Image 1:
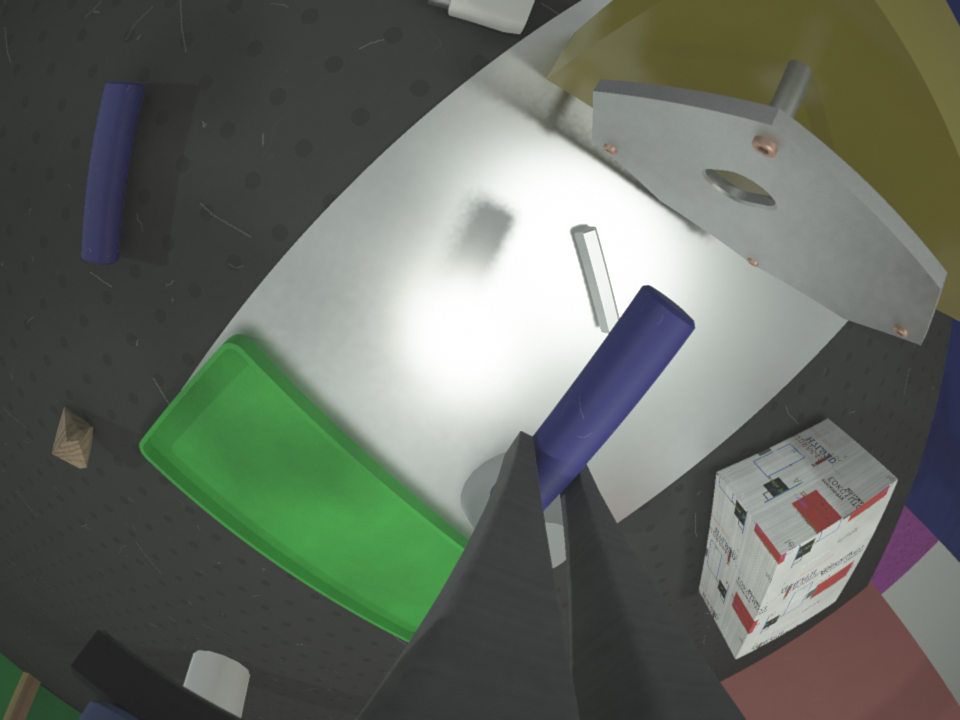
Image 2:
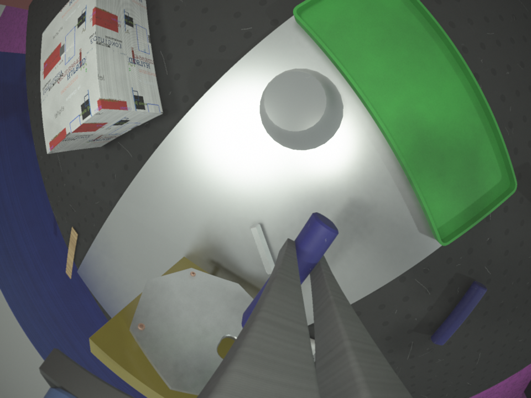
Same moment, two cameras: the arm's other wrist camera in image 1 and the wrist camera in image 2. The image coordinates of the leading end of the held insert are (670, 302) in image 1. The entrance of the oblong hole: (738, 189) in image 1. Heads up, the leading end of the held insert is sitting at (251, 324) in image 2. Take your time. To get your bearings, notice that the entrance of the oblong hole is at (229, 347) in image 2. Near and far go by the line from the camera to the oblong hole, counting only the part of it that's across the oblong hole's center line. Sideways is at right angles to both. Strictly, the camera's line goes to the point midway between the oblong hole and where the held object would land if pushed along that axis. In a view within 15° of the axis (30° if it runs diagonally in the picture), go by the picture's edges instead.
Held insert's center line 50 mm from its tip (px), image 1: (558, 449)
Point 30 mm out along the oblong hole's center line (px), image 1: (680, 291)
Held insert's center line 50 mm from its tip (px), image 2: (296, 265)
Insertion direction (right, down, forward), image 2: [-0.47, 0.82, 0.33]
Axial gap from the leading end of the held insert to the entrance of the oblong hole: 34 mm
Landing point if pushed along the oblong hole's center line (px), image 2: (230, 348)
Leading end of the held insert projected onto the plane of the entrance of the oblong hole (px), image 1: (736, 187)
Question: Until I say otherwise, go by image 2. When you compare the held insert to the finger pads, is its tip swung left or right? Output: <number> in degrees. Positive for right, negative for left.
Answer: -1.4
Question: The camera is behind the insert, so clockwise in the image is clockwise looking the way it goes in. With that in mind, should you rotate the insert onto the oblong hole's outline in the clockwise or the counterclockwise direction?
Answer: Rotate it in the clockwise direction.
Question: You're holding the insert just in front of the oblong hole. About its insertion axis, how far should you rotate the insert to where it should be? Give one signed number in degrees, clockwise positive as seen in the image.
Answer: +11.2°
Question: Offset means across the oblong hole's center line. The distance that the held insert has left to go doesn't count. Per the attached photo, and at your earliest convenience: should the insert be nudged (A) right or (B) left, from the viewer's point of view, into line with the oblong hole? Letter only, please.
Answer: B
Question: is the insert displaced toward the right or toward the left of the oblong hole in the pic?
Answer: toward the right
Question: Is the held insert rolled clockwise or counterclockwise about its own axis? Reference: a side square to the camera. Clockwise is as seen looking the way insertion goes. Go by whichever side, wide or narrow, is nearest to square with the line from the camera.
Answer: Counterclockwise
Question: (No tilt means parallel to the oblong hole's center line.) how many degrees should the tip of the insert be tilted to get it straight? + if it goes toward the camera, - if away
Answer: -5.6°
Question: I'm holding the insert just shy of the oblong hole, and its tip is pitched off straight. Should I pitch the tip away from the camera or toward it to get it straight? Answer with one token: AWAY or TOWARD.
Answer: AWAY
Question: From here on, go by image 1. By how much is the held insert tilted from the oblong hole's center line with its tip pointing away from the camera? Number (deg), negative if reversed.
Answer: -4.4
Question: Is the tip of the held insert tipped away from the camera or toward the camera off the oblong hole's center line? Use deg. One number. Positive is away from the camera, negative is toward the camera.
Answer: -4.4
